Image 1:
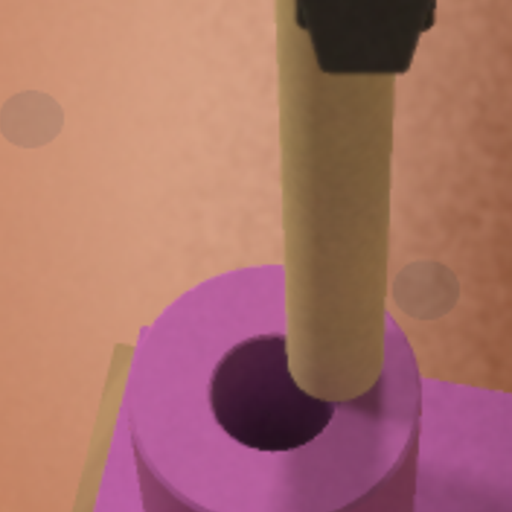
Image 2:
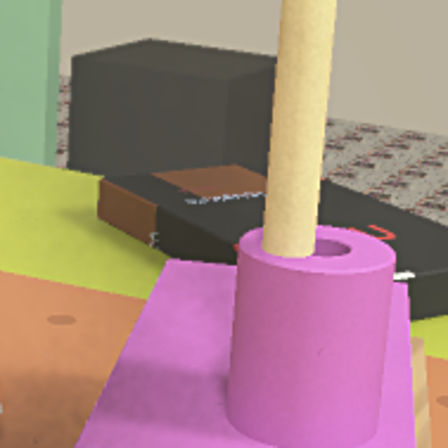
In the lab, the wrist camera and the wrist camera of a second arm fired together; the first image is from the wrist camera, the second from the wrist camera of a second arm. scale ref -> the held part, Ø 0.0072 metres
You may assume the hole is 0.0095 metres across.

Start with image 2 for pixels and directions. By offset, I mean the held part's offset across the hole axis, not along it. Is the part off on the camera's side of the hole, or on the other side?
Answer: the camera's side
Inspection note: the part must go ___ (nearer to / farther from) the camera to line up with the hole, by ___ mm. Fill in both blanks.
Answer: Farther from, 3.6 mm
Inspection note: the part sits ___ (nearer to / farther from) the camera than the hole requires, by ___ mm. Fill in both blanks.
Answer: Nearer to, 3.6 mm
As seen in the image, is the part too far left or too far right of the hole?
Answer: Too far left
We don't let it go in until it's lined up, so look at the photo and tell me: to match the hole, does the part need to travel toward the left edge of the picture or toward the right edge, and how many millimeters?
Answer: Toward the right edge, 4.0 mm
